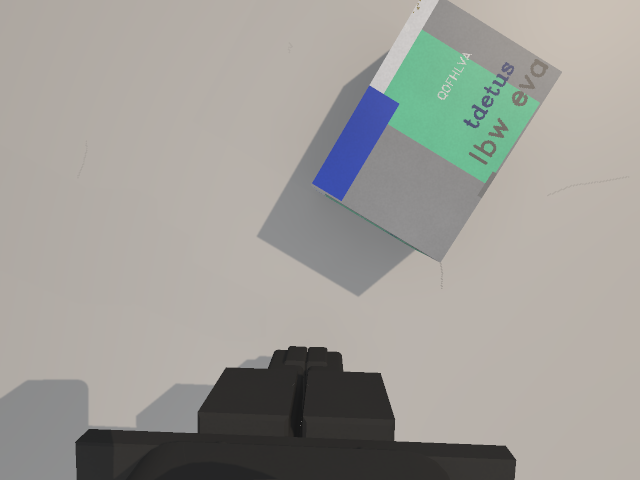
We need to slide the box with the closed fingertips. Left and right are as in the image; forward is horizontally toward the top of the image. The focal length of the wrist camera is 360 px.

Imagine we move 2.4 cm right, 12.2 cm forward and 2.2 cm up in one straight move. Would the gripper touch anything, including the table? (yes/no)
yes

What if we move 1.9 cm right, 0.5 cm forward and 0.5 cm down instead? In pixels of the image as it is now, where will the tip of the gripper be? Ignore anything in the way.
(353, 357)

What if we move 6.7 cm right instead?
(471, 373)
